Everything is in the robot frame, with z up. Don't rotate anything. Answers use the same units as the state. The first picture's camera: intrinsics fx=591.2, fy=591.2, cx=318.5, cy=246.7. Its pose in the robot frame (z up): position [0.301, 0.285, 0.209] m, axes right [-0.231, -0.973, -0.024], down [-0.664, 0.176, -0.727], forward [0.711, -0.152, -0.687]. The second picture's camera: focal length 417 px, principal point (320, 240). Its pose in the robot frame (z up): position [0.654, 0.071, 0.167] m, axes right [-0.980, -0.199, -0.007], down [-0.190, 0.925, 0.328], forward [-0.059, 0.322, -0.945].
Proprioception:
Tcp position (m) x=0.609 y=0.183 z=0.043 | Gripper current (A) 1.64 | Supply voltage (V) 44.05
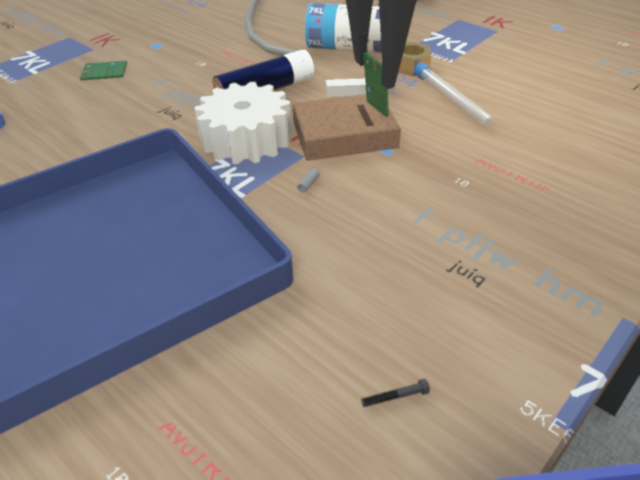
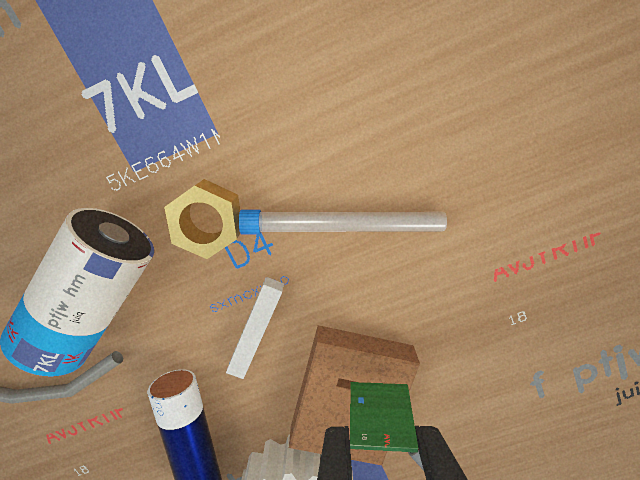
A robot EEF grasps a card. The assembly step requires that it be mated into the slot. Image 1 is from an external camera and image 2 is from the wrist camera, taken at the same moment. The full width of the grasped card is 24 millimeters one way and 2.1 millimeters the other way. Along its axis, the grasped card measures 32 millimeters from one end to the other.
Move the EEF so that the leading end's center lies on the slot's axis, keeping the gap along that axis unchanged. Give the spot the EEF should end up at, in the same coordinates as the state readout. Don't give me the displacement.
x=0.612 y=0.190 z=0.043

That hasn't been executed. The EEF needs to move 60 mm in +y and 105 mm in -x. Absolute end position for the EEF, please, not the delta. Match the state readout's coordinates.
x=0.504 y=0.243 z=0.043

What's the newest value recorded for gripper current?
1.64 A
